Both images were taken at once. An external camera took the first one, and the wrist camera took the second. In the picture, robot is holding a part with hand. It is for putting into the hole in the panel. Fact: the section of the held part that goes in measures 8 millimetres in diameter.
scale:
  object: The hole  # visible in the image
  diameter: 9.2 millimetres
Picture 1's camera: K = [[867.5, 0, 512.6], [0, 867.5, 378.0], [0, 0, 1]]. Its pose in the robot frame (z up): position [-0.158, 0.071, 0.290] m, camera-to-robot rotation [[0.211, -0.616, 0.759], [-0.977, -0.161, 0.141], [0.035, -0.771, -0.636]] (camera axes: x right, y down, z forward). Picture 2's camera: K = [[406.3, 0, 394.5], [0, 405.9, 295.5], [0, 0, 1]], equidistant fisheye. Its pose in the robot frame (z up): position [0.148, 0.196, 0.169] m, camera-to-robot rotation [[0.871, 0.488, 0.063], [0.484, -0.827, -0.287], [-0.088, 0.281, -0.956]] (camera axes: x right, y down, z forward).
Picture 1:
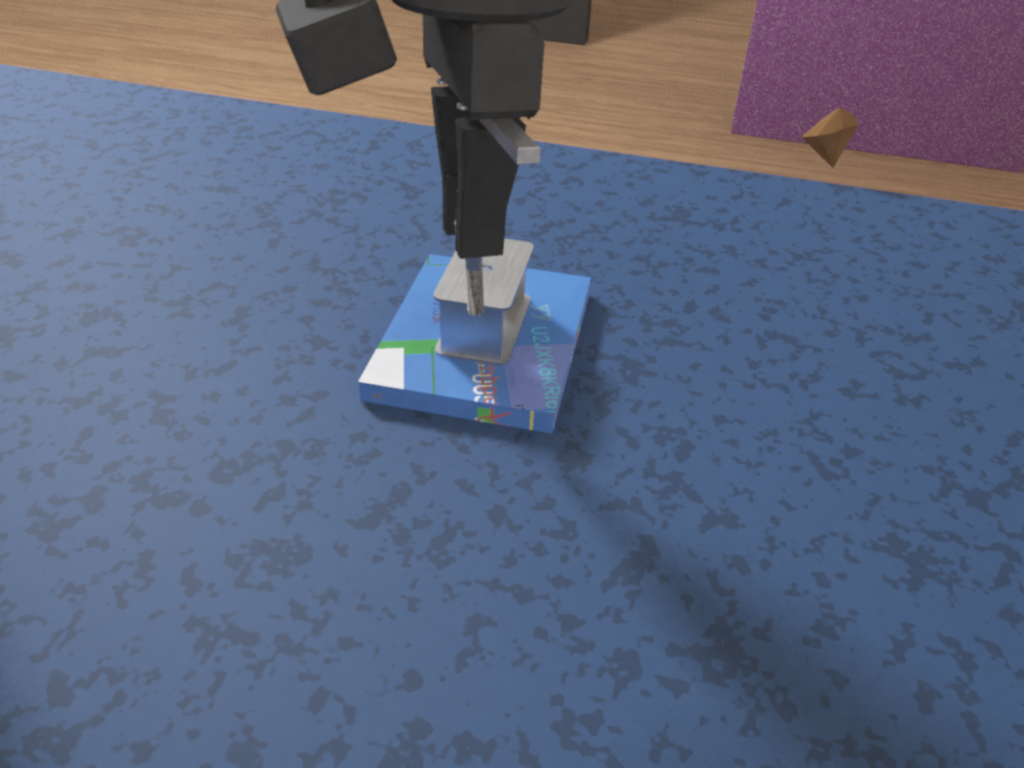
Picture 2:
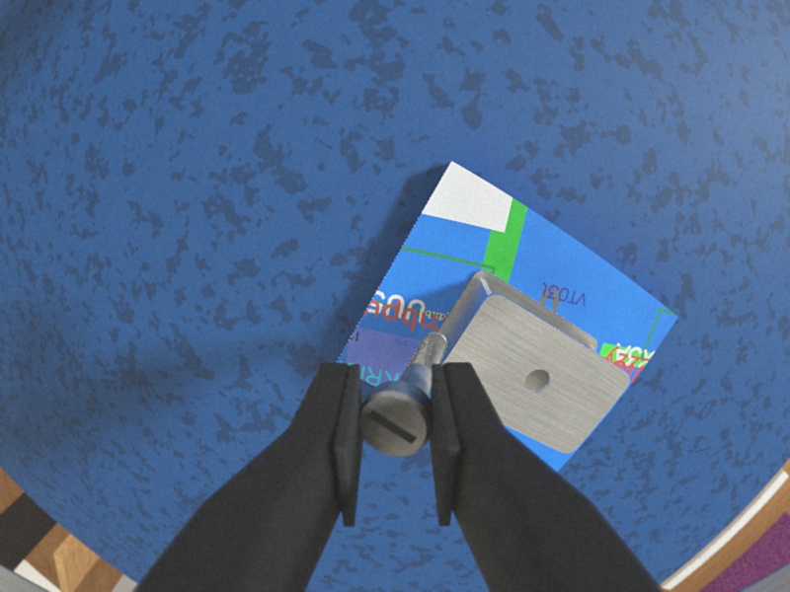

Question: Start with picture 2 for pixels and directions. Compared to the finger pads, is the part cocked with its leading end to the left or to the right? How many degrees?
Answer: right, 14°
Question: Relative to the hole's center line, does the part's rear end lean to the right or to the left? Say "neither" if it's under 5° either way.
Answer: left
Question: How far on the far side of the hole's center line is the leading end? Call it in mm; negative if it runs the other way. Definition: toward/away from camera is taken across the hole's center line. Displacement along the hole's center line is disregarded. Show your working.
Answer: Picture 2: leading end at (435, 343), hole at (537, 381)
Picture 1: leading end at (475, 310), hole at (483, 269)
Let g be the gap along the axis, d the offset away from picture 2's camera, and s the offset to the right in picture 2
s ≈ -29.3 mm
In picture 2 it looks -25.2 mm out along the axis: 0.53 g + 0.83 d + 0.17 s = -25.2
In picture 1 it looks -19.8 mm out along the axis: 0.84 g + 0.31 d + 0.44 s = -19.8
Solving: g = 1.0 mm, d = -25.0 mm
So: -25.0
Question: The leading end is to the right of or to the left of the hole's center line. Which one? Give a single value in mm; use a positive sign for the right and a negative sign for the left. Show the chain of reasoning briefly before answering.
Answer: Leading end at (435, 343), hole at (537, 381)
Gap along the axis ≈ 0.8 mm
Pushed straight in, it lands at (435, 342)
Its miss has a component of 88.4 px to the left
Scale that way ≈ 3.02 px/mm
Offset = 88.4 / 3.02 = 29.3 mm
So: -29.3
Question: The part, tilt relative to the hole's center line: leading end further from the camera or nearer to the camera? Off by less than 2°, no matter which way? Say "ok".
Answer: further
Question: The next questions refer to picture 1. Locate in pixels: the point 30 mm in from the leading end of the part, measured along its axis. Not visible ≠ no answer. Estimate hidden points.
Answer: (473, 263)
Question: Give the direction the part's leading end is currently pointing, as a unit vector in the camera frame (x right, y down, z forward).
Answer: [0.00, 0.65, 0.76]
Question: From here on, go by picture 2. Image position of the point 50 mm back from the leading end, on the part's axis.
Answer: (398, 416)
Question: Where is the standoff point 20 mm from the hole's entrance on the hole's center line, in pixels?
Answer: (552, 412)
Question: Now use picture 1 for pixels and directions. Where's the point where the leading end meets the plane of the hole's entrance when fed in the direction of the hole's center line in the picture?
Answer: (475, 311)
